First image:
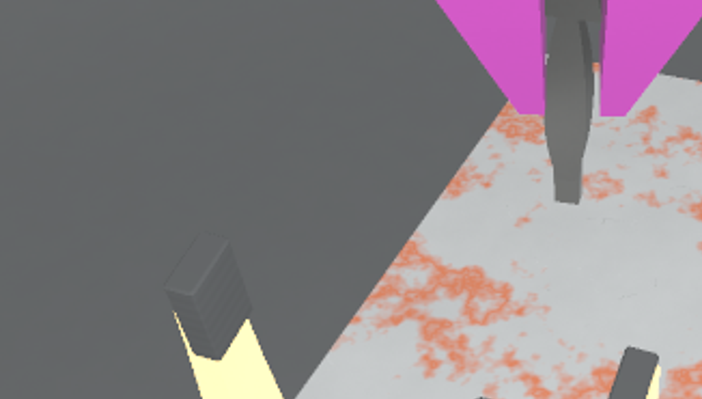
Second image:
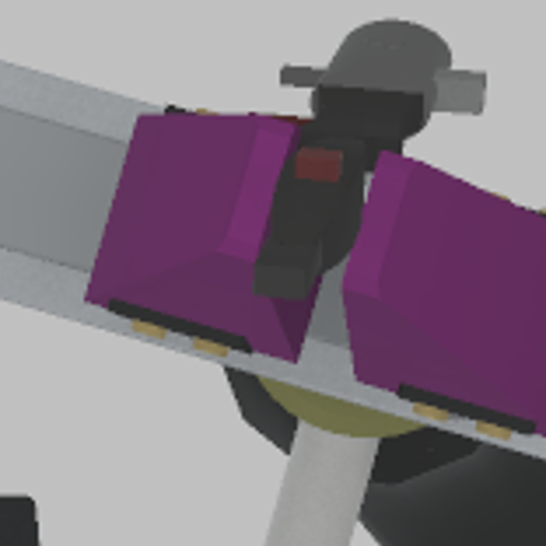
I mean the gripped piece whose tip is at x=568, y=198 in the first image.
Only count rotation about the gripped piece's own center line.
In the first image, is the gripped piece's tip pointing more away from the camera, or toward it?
Away
